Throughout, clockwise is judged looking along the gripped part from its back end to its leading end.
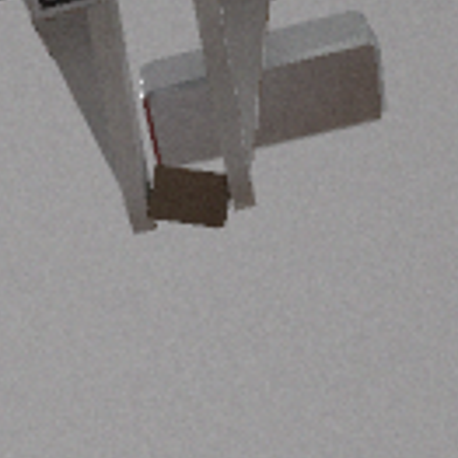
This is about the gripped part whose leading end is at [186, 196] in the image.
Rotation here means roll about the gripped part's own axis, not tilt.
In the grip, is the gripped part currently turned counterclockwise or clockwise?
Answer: counterclockwise
